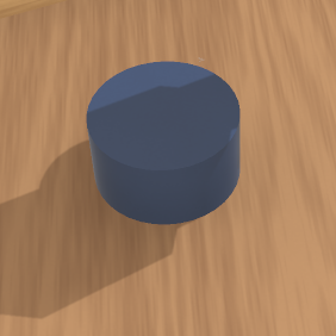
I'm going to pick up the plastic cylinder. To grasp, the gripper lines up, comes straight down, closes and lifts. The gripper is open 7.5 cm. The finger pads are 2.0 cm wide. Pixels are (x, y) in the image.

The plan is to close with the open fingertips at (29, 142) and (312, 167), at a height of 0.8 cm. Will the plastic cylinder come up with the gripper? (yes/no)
yes
